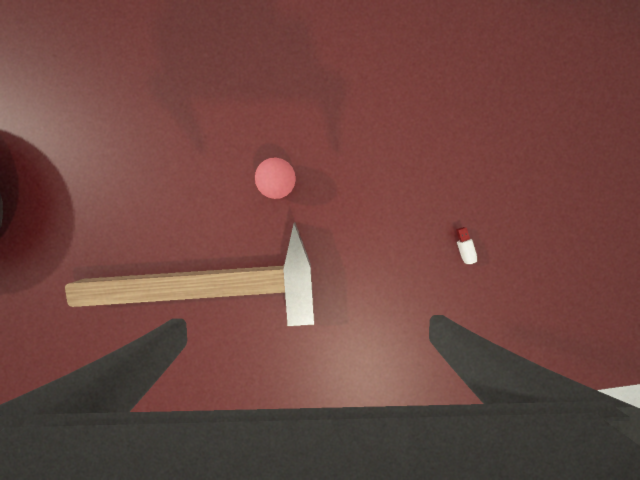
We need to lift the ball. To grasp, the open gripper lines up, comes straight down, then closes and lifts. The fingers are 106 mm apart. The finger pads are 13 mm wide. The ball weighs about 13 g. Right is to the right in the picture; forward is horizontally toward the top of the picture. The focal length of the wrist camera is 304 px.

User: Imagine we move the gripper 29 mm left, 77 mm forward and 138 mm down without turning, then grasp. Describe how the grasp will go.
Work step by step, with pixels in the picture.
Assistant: Open fingertips: (212, 178) and (336, 178)
Their height above the table: 19 mm
Way in: clear.
The fingers overlap it by 16 mm from their tips.
Width at the pads: 34 mm
Once gripped, the pads press on it about 10° from head-on.
Weight: about 13 g
Center of mass: (275, 178), 0 mm horizontally from the middle of where it's gripped
The pads can hold that.
Answer: It's held firmly, and lifts cleanly.

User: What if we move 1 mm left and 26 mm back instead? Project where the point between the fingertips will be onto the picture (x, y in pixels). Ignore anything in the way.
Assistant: (306, 385)

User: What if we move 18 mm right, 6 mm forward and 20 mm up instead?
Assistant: (357, 337)

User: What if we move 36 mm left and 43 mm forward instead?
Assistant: (222, 232)

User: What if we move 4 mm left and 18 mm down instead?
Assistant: (302, 314)

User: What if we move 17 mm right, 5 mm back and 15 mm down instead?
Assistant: (344, 327)

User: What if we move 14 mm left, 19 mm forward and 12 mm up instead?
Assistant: (273, 296)

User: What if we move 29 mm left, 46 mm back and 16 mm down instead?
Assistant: (253, 406)

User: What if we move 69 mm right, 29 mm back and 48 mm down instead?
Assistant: (421, 341)
